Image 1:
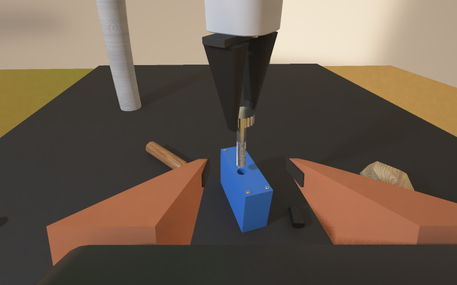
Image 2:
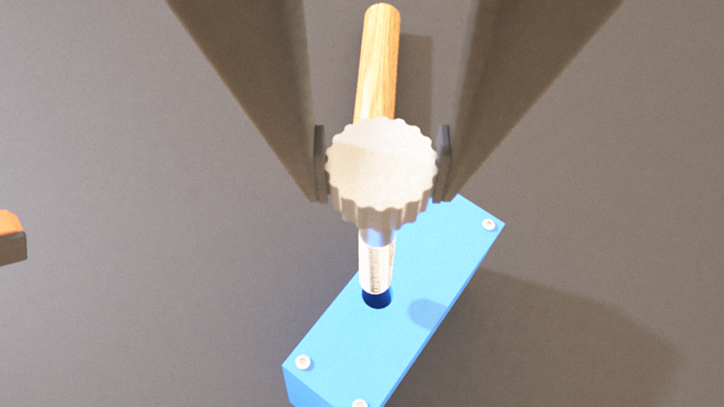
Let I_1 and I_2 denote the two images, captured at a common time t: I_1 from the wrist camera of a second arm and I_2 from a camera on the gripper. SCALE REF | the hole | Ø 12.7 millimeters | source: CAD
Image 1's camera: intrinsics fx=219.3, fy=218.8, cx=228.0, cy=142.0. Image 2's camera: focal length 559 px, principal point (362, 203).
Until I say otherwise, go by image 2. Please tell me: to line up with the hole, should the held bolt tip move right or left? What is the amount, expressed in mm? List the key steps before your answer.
Lower end at (375, 279), hole at (377, 293)
Gap along the axis ≈ 13.3 mm
Pushed straight in, it lands at (372, 292)
Its miss has a component of 5.7 px left
Scale that way ≈ 2.52 px/mm
Offset = 5.7 / 2.52 = 2.3 mm
So: right, 2.3 mm
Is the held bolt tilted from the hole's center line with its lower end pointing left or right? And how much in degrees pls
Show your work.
Lower end at (375, 279)
50 mm back along its center line: (378, 216)
If it were straight, that would be at (390, 216)
The difference has a component of 11.5 px left
At about 3.35 px/mm, that's 11.5 / 3.35 = 3.4 mm
Its top leans asin(3.4 / 50) = 4° that way, so its lower end points right
So: right, 4°
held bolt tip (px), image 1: (240, 164)
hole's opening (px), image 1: (241, 171)
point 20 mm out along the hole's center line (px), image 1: (242, 160)
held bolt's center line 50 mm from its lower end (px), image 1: (241, 134)
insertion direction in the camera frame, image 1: [-0.03, 0.84, 0.55]
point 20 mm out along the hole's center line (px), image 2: (382, 274)
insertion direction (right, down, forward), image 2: [-0.07, 0.50, 0.86]
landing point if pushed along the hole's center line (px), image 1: (240, 172)
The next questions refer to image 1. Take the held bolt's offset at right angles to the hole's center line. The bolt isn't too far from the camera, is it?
No, it isn't.
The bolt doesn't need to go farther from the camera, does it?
Yes, it does.
